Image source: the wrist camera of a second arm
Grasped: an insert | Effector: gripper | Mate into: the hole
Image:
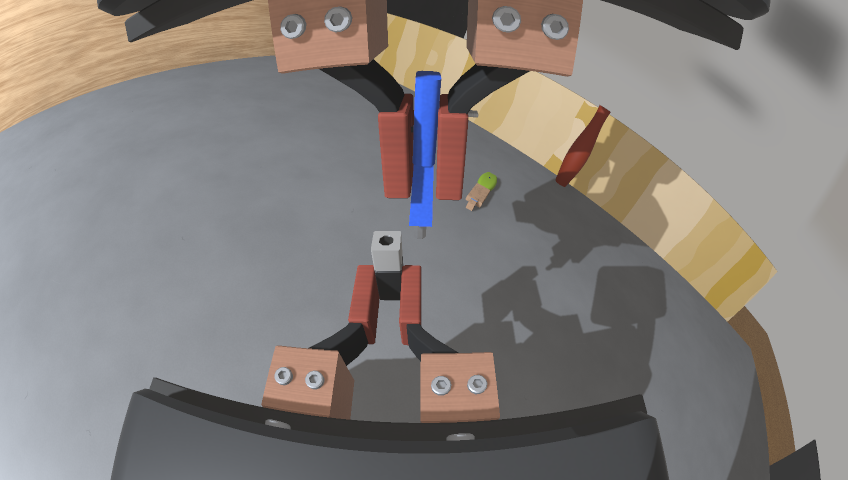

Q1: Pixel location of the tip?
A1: [419, 235]
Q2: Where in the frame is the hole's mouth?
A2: [386, 240]
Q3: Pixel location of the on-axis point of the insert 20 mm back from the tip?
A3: [423, 172]
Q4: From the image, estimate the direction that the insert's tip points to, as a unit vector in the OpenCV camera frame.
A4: [-0.05, 0.72, 0.69]
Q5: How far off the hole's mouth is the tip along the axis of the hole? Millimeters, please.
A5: 2 mm
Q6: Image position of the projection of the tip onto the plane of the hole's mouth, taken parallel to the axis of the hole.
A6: [419, 240]
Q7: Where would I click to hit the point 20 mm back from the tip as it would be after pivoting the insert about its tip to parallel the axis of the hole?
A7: [419, 172]
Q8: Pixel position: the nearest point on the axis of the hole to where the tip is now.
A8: [385, 235]
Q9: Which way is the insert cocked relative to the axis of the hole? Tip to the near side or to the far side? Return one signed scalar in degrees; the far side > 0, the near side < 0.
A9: +1
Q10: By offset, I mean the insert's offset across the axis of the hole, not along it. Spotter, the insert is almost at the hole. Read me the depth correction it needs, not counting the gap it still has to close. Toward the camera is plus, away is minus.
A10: -1 mm
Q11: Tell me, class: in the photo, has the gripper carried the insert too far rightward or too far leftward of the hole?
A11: It has carried it too far rightward.
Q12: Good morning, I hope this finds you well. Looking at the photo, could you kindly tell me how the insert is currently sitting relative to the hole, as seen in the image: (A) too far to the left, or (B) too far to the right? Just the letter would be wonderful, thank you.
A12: B
